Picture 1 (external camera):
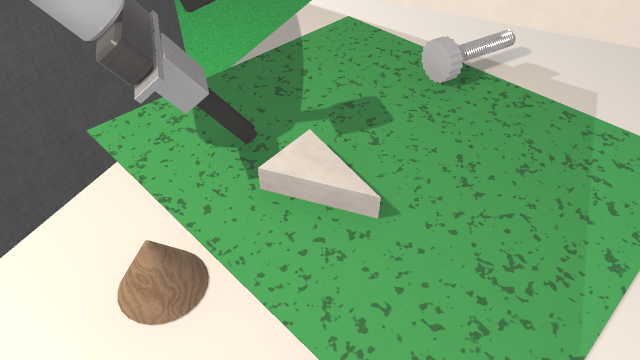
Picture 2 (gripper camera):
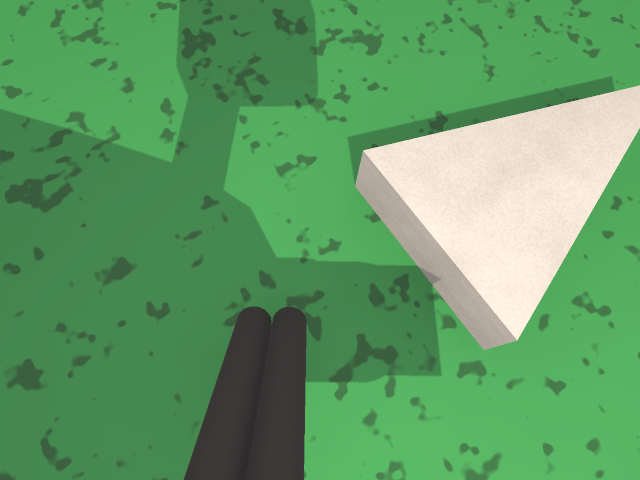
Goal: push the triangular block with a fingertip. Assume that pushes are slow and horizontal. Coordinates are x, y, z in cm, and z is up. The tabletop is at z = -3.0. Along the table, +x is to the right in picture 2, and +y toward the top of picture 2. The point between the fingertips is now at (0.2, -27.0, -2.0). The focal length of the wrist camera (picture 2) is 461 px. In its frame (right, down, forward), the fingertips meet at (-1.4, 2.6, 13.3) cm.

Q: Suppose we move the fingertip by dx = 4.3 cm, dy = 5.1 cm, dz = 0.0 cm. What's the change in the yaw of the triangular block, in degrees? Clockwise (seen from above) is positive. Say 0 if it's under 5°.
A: 22

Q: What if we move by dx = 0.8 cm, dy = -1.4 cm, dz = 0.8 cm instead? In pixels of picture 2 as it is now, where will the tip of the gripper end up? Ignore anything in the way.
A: (299, 377)
